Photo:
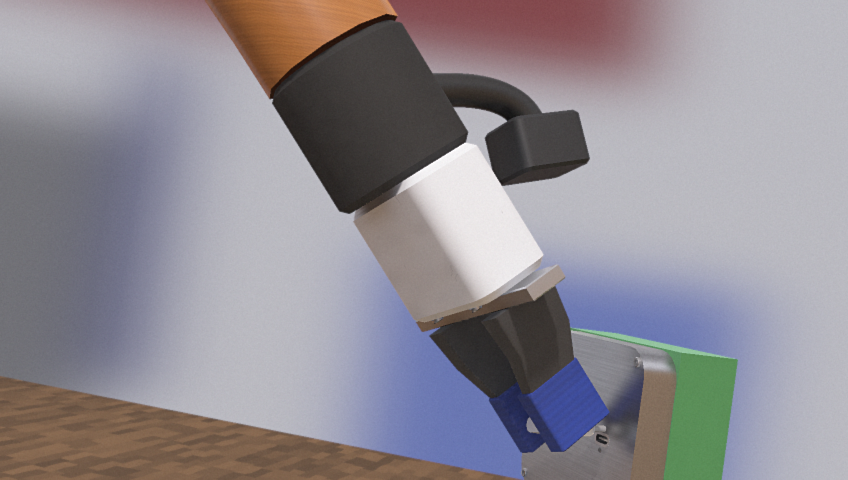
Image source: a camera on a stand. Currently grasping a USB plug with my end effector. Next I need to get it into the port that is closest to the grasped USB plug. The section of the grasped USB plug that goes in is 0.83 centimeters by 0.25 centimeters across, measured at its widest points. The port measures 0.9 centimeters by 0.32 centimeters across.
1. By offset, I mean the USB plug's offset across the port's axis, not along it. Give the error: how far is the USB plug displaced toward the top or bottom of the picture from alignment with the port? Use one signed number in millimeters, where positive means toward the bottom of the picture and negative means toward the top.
-4 mm
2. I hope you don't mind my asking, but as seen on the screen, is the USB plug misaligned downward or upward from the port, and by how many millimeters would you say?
Upward, 4 mm
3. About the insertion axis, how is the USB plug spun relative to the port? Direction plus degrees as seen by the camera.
CCW 13.4°
